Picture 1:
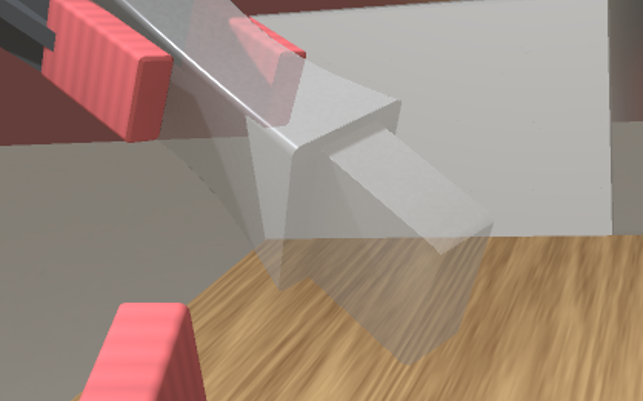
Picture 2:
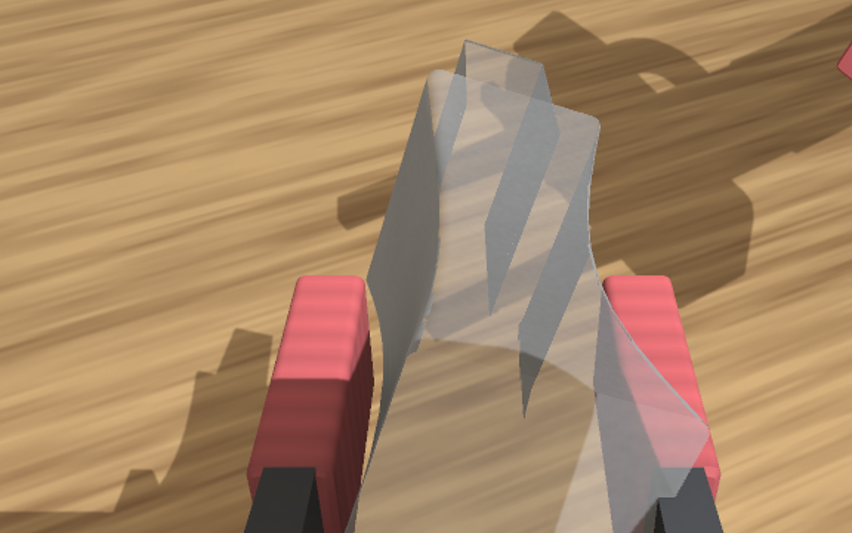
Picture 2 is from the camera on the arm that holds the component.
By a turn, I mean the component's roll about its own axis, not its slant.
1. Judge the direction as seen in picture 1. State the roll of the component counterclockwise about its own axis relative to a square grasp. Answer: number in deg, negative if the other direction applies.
+18
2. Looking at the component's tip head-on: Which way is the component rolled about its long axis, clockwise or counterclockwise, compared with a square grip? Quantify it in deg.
18° counterclockwise
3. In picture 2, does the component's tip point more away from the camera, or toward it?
Away
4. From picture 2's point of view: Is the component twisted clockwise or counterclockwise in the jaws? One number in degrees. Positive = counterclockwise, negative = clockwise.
-18
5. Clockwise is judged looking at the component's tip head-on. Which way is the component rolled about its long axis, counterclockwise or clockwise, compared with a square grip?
Counterclockwise
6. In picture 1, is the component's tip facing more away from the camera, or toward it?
Toward
